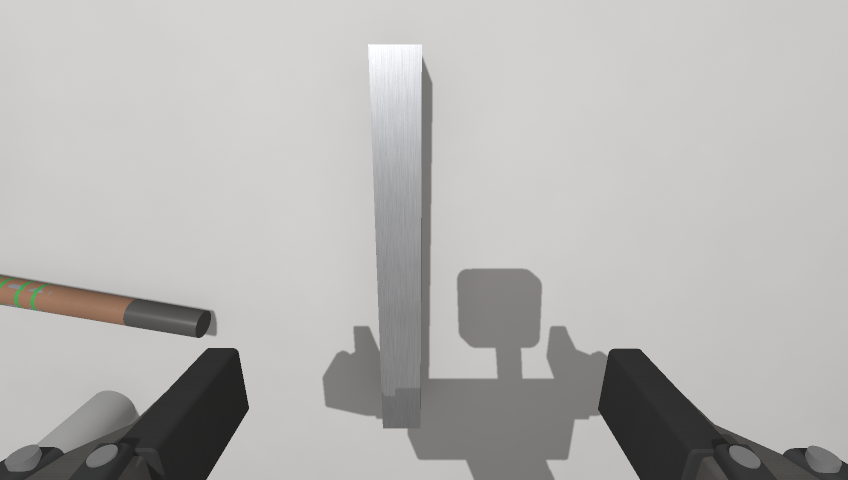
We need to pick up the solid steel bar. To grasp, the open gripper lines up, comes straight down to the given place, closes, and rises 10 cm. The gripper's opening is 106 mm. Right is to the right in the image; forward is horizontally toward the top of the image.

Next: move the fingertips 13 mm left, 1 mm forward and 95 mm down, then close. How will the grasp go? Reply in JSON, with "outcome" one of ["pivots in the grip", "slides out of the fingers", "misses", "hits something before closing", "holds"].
{"outcome": "holds"}

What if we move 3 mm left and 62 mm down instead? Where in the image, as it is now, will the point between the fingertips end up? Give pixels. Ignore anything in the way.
[416, 287]

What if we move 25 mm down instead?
[423, 332]
